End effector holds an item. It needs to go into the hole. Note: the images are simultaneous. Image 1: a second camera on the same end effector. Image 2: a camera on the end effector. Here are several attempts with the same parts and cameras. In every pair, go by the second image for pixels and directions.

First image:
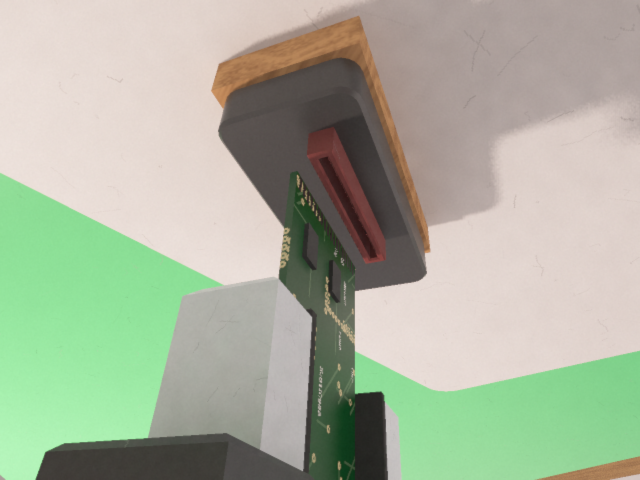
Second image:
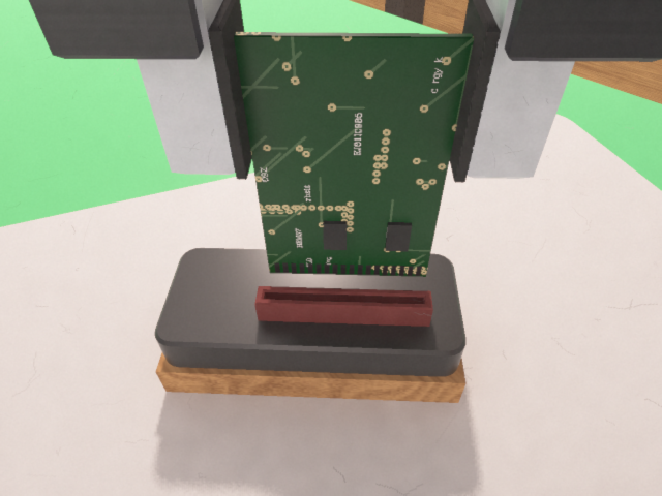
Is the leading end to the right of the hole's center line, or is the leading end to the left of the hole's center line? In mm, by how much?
Right, 0.8 mm
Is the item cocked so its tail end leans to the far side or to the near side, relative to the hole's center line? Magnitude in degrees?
0°
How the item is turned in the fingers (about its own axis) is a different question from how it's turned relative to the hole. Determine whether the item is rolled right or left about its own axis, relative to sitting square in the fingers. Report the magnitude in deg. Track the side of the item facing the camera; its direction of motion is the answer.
0°
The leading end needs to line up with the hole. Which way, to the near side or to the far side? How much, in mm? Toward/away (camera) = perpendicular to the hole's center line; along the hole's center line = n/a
Near side, 5.9 mm
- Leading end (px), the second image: (347, 272)
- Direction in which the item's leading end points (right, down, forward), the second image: [0.01, 0.69, 0.72]

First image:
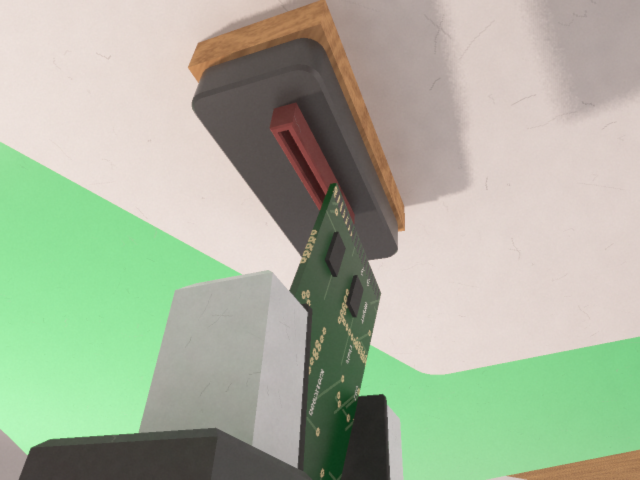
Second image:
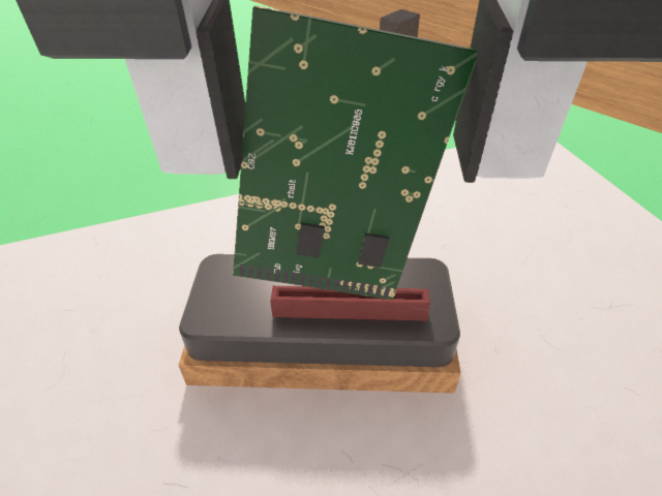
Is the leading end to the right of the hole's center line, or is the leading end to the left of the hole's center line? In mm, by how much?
Left, 9.0 mm
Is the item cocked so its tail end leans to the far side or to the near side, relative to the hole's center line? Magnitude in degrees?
Far side, 6°
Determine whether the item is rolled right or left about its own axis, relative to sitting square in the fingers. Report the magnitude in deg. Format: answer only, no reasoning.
Right, 1°
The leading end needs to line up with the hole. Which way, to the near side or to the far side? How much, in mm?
Far side, 8.5 mm
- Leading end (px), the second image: (313, 286)
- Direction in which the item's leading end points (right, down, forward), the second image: [-0.18, 0.78, 0.60]

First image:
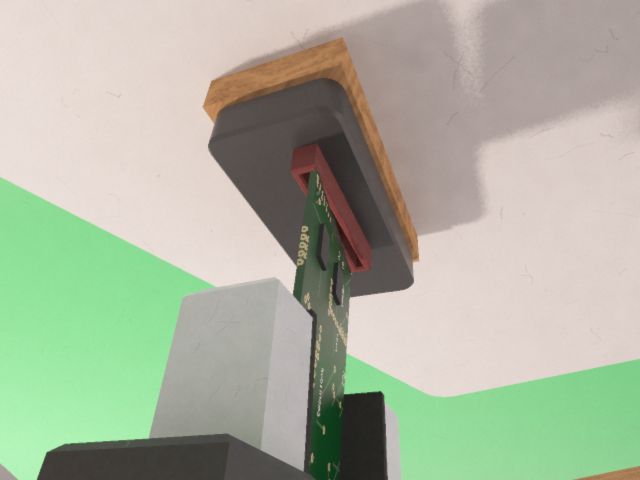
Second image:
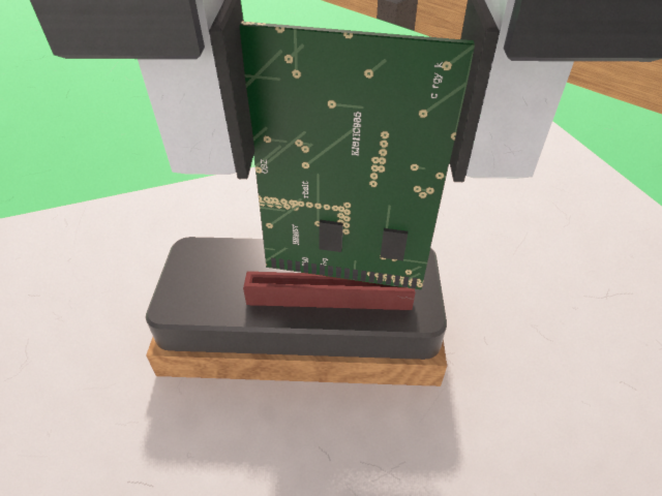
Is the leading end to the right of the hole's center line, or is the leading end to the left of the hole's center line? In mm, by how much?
Right, 3.3 mm
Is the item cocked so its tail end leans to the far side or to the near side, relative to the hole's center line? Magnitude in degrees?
Far side, 1°
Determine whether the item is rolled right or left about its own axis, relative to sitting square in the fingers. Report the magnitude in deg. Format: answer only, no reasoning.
Left, 8°
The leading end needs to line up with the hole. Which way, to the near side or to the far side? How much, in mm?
Far side, 0.8 mm
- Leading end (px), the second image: (342, 276)
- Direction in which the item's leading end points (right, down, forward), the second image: [-0.02, 0.72, 0.70]

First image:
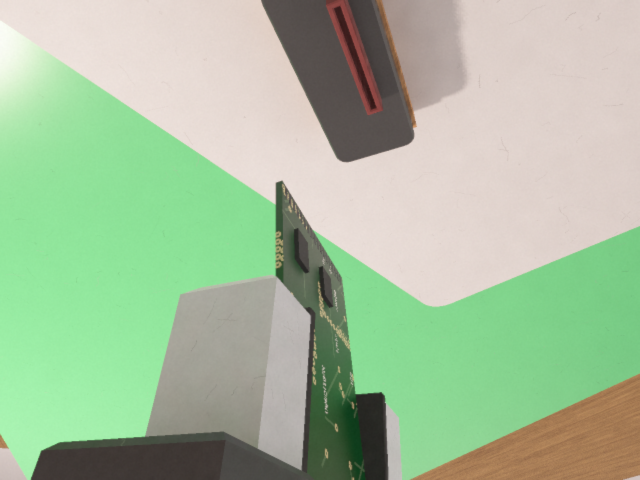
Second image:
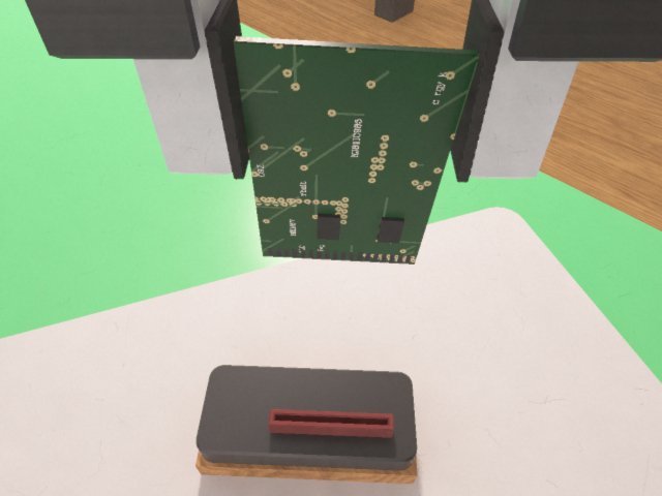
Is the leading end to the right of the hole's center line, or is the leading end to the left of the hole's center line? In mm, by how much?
Right, 0.8 mm
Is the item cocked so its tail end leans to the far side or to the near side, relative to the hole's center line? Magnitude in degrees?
Near side, 4°
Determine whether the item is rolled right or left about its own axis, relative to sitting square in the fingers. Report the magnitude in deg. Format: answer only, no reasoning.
0°
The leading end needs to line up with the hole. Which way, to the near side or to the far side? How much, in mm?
Near side, 14.9 mm
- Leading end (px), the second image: (338, 258)
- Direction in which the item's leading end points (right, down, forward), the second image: [-0.04, 0.59, 0.81]

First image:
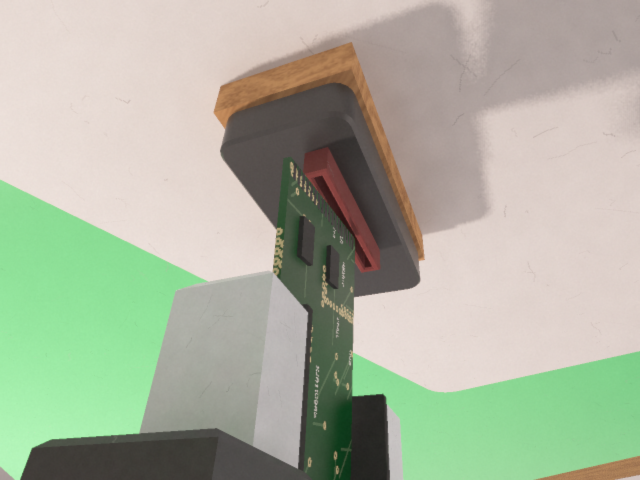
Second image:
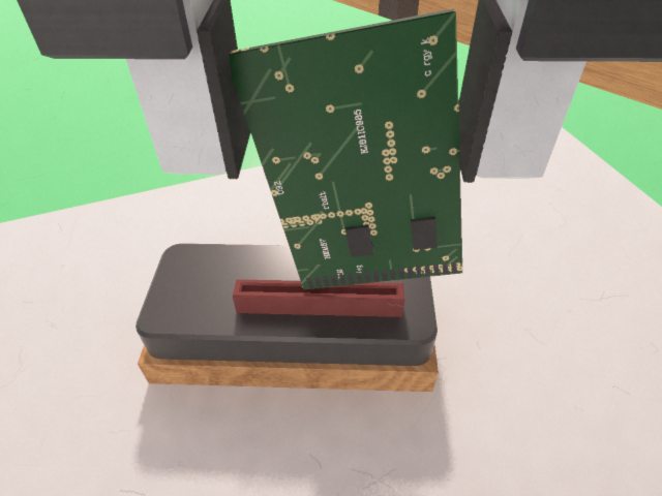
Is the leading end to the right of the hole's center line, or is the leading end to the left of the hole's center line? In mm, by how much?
Right, 15.2 mm
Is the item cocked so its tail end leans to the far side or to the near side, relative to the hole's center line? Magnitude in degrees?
Far side, 5°
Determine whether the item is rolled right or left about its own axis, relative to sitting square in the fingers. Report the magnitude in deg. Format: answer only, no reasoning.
0°
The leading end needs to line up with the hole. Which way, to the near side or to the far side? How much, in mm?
Far side, 0.1 mm
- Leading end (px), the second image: (381, 279)
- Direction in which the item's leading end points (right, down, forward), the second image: [0.19, 0.74, 0.65]
